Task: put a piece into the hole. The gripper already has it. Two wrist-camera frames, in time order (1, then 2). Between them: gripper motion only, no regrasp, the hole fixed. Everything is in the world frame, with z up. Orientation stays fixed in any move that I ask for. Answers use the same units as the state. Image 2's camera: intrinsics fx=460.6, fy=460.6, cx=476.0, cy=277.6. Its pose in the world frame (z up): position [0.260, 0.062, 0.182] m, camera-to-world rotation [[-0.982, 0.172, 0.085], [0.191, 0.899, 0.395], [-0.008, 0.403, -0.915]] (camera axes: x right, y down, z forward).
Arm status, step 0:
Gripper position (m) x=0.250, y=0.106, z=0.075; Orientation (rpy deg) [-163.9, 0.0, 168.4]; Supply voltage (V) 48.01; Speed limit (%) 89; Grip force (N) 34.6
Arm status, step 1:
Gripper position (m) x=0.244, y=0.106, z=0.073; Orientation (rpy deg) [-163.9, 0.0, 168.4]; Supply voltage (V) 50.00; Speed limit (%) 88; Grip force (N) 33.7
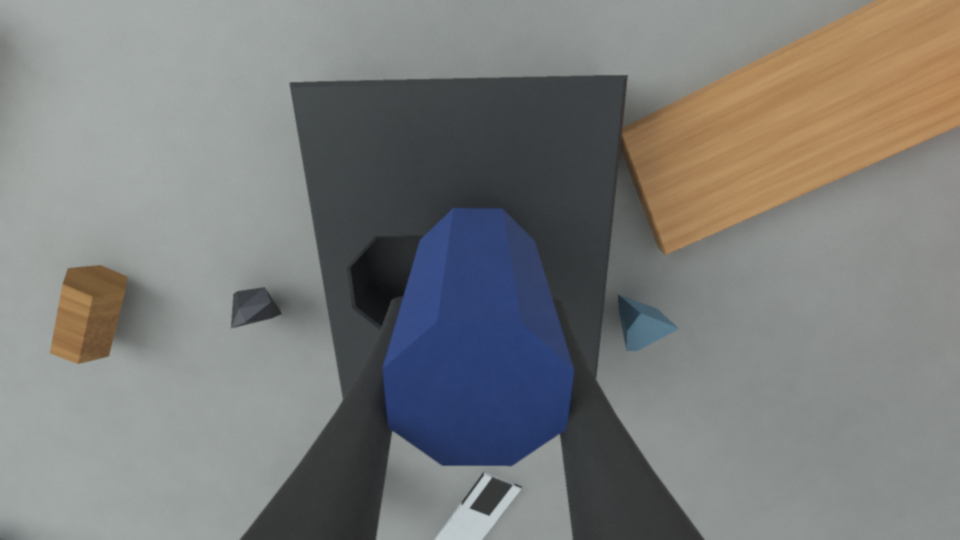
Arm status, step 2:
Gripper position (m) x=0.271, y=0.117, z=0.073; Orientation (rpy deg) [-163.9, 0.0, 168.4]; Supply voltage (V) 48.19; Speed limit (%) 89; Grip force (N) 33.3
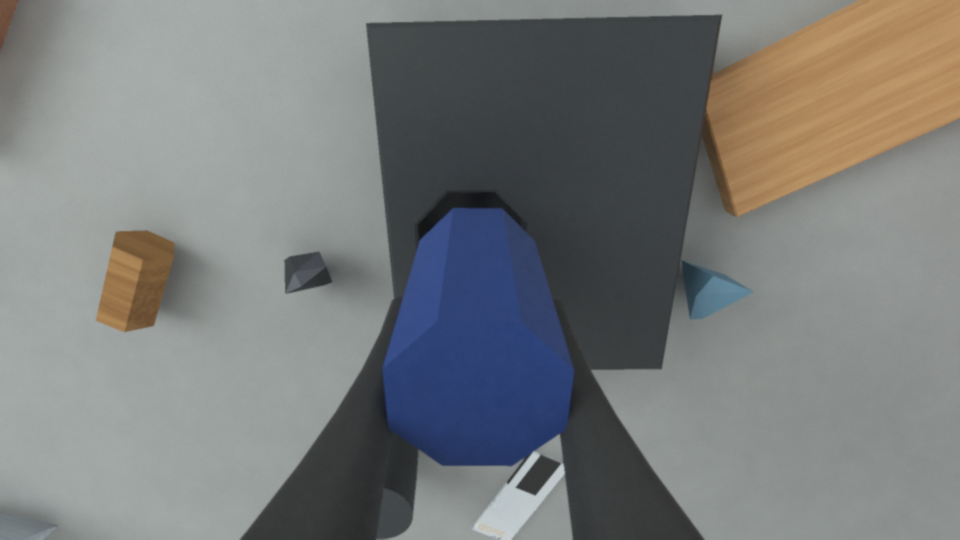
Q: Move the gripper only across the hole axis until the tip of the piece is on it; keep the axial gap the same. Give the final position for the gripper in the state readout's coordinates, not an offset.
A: x=0.273, y=0.117, z=0.073
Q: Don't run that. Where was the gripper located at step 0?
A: x=0.250, y=0.106, z=0.075
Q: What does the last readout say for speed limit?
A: 89%
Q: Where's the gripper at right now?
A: x=0.271, y=0.117, z=0.073
